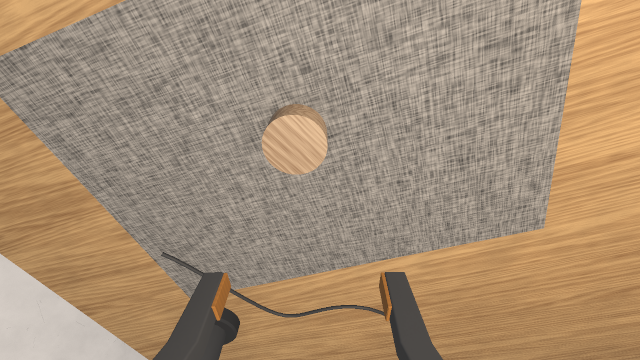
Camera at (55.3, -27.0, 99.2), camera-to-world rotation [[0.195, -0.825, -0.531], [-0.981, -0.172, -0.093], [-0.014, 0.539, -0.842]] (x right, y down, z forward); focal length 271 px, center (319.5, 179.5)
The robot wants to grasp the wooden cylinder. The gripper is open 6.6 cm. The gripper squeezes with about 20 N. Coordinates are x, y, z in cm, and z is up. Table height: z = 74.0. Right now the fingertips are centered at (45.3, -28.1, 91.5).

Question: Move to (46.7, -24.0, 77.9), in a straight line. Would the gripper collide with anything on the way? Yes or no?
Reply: No

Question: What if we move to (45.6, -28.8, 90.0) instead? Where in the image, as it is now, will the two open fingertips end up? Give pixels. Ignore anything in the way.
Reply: (253, 250) and (389, 250)

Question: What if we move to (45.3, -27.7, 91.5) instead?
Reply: (219, 277) and (369, 277)

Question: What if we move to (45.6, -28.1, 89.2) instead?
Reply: (243, 236) and (373, 235)

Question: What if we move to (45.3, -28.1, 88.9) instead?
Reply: (244, 236) and (370, 235)

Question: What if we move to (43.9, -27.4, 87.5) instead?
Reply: (236, 234) and (348, 233)

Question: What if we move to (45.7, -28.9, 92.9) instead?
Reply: (239, 304) and (407, 305)
